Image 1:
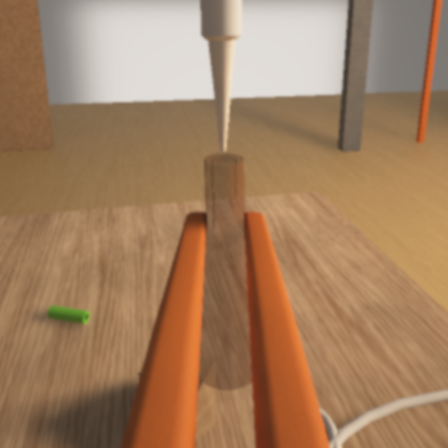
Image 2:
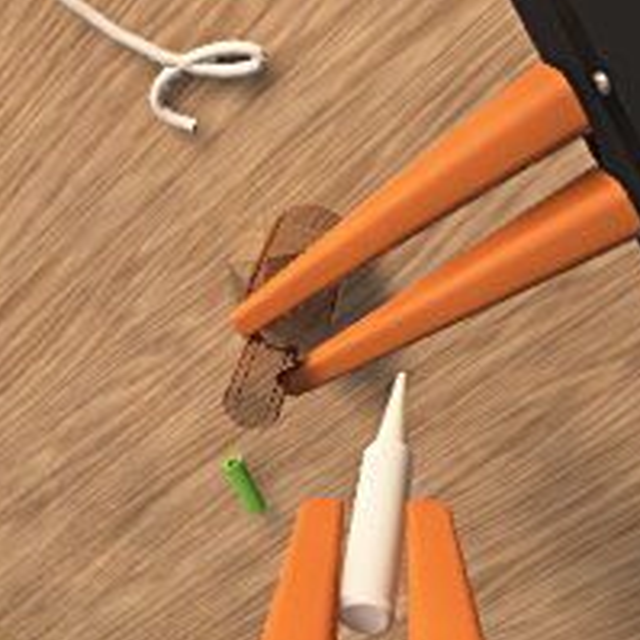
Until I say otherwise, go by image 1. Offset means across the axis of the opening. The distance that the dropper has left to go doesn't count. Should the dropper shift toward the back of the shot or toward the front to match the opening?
Toward the back
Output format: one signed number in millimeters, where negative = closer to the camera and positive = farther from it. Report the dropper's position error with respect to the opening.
-41.9
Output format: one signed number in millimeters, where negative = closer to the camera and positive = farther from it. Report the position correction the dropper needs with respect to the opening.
41.9
